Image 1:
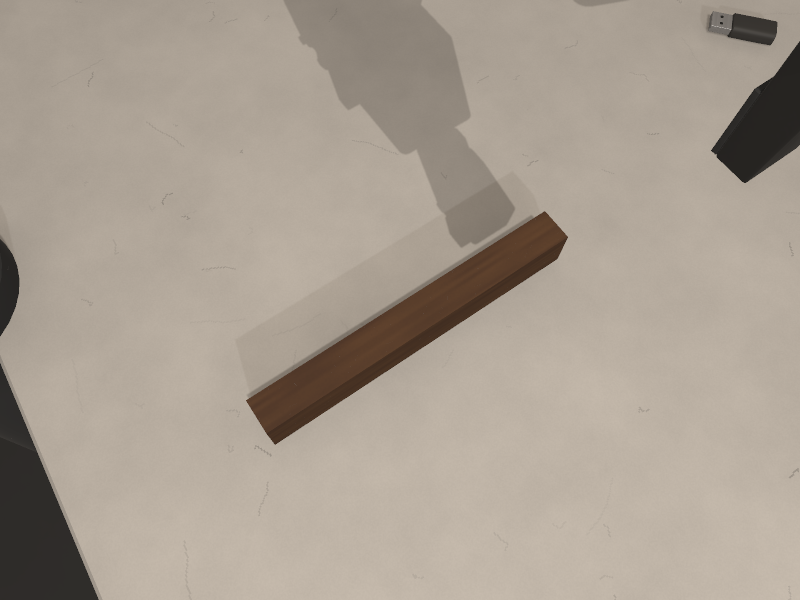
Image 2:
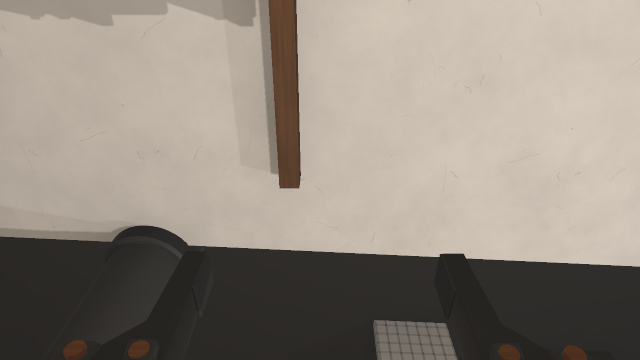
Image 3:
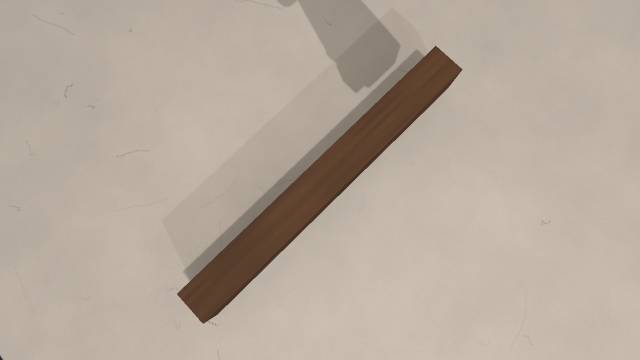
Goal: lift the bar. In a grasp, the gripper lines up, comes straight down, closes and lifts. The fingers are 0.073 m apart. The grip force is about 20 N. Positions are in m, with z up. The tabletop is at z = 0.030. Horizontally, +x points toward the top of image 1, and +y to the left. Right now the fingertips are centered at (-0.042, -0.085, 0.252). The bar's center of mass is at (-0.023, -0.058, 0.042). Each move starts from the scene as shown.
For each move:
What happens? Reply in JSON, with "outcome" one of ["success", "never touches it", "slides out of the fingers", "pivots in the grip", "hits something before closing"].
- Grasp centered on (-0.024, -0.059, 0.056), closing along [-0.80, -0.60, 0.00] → {"outcome": "never touches it"}
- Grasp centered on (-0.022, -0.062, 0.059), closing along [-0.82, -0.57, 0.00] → {"outcome": "never touches it"}
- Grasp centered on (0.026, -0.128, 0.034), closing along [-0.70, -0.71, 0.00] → {"outcome": "success"}
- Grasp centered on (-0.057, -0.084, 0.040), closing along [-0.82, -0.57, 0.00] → {"outcome": "hits something before closing"}
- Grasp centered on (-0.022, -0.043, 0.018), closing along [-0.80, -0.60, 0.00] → {"outcome": "hits something before closing"}
